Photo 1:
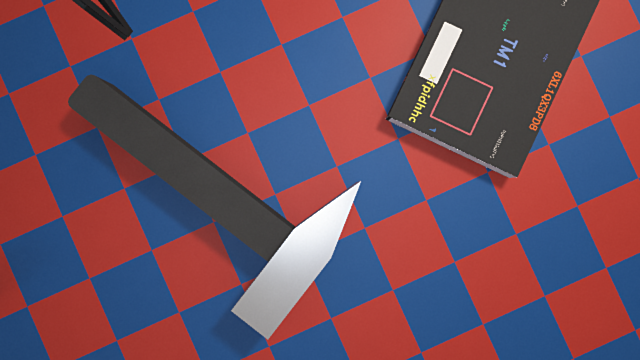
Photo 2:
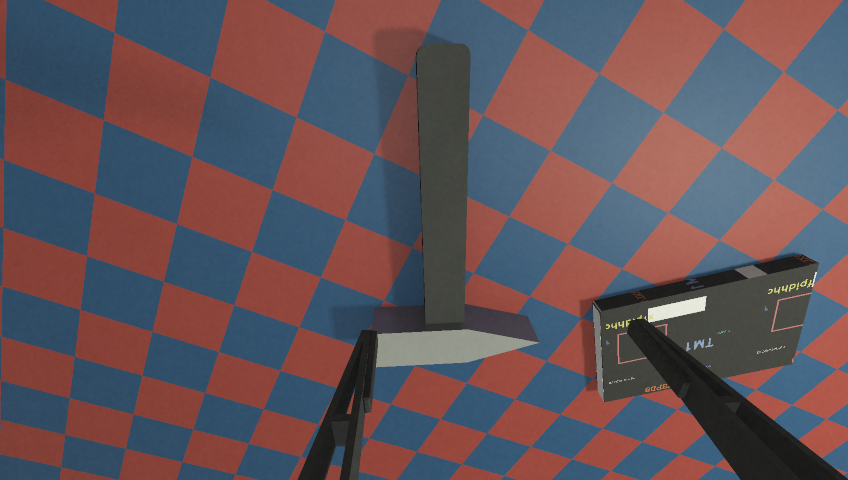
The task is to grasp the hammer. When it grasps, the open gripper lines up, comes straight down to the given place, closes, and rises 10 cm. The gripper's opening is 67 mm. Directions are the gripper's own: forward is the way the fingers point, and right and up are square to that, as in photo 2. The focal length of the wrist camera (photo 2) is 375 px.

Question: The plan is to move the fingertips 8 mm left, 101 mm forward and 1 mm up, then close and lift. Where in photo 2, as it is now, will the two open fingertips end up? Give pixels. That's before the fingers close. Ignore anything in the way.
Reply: (376, 200) and (508, 196)

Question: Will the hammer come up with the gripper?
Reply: No
